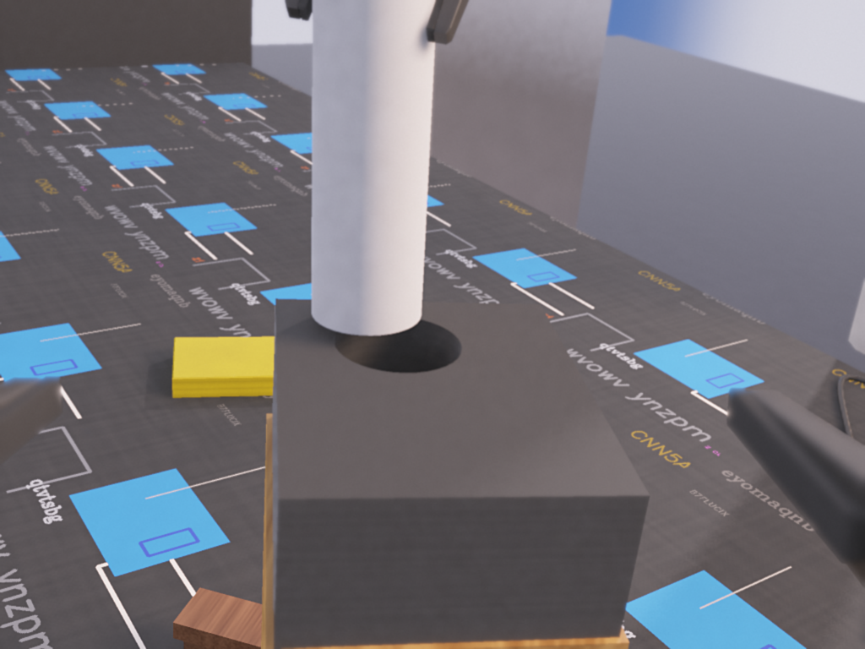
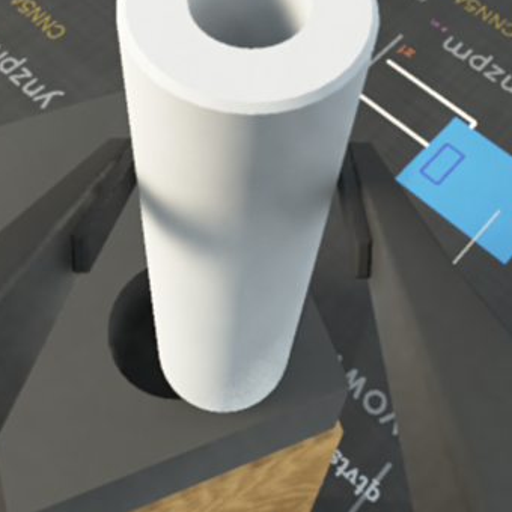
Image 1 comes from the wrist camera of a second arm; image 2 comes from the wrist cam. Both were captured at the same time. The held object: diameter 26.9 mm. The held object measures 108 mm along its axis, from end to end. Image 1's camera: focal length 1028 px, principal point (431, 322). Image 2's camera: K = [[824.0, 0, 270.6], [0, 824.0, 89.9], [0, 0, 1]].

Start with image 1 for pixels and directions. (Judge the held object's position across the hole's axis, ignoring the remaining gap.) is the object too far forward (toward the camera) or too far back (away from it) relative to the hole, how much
too far back, 7.7 mm
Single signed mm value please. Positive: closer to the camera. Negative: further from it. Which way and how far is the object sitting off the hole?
-7.7
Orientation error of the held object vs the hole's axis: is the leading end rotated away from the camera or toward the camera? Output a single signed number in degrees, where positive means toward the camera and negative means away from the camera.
1
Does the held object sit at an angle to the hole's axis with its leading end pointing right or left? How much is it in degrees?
Right, 2°
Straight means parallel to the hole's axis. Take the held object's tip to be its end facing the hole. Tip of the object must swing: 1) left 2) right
1
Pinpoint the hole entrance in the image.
(398, 342)
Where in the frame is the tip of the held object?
(366, 312)
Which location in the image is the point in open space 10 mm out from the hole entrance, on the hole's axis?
(401, 305)
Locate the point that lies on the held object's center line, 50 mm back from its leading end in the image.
(371, 110)
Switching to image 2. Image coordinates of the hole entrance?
(180, 325)
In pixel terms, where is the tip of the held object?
(224, 344)
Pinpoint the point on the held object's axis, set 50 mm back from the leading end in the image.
(232, 242)
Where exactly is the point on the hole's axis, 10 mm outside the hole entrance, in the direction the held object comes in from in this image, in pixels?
(177, 308)
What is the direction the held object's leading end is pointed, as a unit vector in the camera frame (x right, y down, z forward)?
[-0.07, 0.58, 0.81]
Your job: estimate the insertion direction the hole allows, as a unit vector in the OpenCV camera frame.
[-0.03, 0.58, 0.81]
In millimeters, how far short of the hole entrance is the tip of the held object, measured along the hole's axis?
4.0 mm
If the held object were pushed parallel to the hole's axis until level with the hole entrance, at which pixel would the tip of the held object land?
(224, 351)
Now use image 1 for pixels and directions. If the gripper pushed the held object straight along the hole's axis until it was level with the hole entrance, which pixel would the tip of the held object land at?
(365, 326)
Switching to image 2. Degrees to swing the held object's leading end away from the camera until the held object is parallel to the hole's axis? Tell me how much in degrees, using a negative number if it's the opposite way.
-1
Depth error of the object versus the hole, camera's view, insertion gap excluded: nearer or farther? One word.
nearer
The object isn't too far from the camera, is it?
No, it isn't.
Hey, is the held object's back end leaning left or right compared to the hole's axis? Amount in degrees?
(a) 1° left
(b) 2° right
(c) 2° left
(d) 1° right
b
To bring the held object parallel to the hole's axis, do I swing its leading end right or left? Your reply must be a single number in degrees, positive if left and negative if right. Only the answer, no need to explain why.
-2
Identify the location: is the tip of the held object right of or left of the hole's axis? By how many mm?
Right, 8.9 mm
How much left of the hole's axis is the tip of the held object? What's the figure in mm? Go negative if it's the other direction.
-8.9
